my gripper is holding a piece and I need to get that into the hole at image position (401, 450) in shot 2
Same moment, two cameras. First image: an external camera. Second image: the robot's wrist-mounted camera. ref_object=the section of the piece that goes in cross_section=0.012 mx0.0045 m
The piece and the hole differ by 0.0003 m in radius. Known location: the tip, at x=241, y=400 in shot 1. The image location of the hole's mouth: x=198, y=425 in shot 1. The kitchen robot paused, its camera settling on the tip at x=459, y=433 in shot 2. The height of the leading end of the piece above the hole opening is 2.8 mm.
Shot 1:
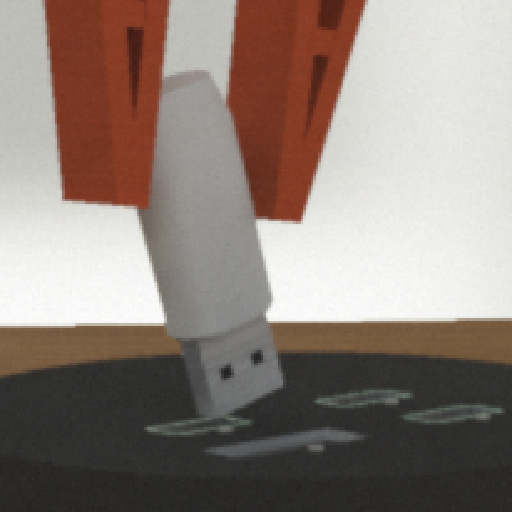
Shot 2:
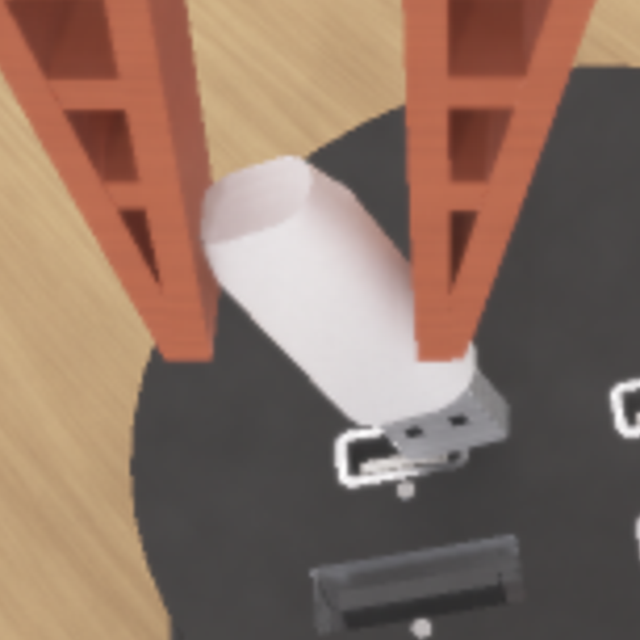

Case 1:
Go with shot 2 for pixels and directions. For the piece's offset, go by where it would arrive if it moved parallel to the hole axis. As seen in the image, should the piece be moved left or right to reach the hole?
Left
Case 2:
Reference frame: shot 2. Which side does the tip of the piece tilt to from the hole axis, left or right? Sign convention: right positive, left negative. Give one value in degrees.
+17
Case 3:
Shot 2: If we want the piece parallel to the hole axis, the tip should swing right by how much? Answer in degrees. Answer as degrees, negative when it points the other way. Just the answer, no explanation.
-17
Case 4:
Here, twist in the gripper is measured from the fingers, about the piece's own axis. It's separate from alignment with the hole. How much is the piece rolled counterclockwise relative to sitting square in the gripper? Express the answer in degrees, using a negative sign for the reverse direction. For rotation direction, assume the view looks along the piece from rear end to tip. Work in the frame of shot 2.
+1
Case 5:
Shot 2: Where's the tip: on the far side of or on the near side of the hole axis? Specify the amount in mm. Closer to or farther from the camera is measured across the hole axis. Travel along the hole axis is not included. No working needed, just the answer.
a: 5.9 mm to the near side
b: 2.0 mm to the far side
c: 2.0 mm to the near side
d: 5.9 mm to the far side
c
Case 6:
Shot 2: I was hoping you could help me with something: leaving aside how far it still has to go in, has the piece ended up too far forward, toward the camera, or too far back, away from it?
forward
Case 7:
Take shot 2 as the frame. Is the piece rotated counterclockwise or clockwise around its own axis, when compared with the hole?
Clockwise
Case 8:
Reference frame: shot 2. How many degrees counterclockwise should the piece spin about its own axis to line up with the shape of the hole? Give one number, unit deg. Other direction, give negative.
+7
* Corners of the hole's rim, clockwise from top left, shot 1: x=150, y=429, x=221, y=417, x=246, y=422, x=175, y=434
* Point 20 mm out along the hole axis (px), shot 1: x=198, y=279
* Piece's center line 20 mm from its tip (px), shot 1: x=208, y=264
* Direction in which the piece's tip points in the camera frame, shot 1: [0.25, 0.89, 0.38]
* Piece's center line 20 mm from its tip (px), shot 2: x=375, y=339
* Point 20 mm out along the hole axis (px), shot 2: x=368, y=345
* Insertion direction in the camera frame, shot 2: [0.13, 0.63, 0.77]
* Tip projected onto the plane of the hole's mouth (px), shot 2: x=462, y=447
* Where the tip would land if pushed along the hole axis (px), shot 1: x=241, y=420
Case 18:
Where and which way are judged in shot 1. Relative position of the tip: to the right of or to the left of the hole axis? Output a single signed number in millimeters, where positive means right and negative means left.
+5.8
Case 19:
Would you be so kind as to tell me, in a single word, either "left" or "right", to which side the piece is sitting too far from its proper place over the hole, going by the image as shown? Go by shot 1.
right
